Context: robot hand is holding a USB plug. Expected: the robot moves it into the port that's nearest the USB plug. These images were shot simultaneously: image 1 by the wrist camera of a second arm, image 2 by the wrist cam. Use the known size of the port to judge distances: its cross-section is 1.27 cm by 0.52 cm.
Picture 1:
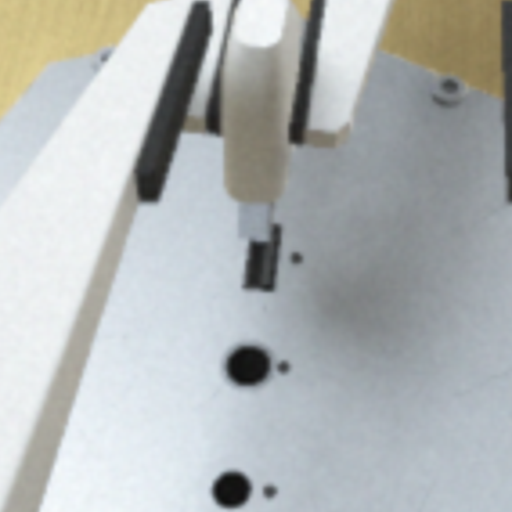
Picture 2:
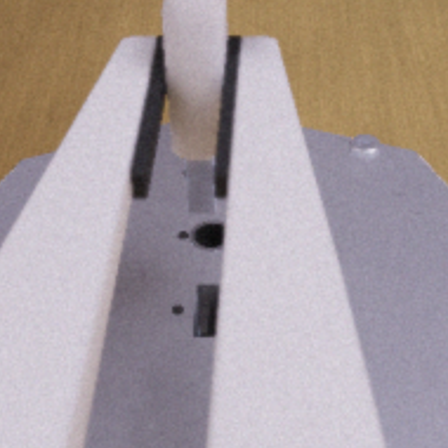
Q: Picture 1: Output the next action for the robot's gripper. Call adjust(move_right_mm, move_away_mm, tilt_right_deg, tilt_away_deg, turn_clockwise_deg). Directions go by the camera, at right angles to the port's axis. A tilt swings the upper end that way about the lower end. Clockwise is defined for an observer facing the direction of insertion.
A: adjust(0.5, 5.0, 0, 0, -2)

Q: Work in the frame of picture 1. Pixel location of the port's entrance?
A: [262, 256]

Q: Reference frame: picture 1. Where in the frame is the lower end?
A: [260, 206]

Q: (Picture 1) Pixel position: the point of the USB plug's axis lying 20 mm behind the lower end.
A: [261, 124]

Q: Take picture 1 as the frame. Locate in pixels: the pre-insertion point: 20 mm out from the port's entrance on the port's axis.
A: [263, 185]

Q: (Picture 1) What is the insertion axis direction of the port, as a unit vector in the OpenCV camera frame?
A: [-0.12, 0.67, 0.74]

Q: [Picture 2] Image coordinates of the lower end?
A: [204, 190]

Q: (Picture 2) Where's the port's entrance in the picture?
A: [209, 309]

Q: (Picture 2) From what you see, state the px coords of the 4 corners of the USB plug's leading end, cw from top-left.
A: [193, 168], [220, 168], [216, 214], [187, 214]

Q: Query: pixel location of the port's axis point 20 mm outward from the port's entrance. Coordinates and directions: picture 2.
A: [204, 218]

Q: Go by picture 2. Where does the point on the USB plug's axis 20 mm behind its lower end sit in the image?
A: [199, 89]

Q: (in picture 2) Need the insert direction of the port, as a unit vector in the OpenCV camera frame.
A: [0.00, 0.86, 0.51]

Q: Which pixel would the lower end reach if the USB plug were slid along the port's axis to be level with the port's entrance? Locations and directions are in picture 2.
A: [209, 289]

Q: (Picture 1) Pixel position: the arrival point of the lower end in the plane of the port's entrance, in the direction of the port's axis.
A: [259, 283]
